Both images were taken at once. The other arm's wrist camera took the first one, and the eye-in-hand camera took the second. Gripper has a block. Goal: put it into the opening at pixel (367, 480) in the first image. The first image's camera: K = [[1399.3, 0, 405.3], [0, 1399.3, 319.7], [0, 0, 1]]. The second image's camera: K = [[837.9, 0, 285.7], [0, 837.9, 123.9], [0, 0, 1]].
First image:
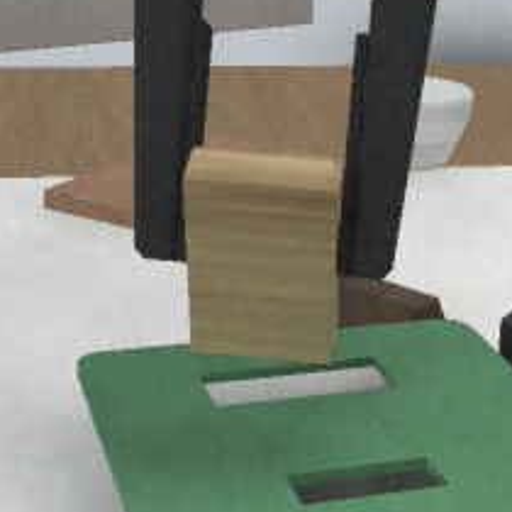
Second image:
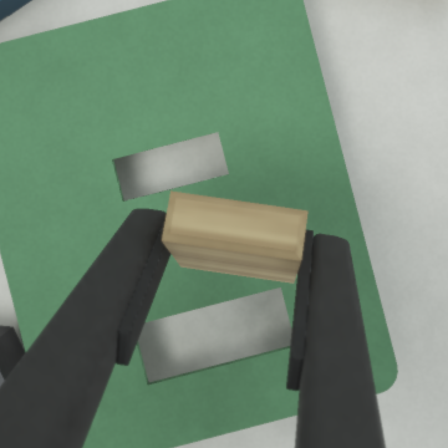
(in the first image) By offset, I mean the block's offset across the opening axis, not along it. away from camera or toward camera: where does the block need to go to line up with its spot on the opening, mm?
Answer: toward camera, 12.6 mm

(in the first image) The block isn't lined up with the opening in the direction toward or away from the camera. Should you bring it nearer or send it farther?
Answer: Nearer

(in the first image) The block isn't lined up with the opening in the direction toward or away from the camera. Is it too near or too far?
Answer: Too far

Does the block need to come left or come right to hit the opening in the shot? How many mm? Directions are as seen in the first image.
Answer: Right, 13.2 mm

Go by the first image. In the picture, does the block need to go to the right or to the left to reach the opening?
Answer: It needs to go to the right.

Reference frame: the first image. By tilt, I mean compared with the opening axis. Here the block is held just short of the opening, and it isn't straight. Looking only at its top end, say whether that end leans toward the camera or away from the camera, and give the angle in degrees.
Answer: Toward the camera, 17°

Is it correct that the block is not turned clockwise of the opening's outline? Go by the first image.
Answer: No

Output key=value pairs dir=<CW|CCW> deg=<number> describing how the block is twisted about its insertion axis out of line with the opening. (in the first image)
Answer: dir=CW deg=23
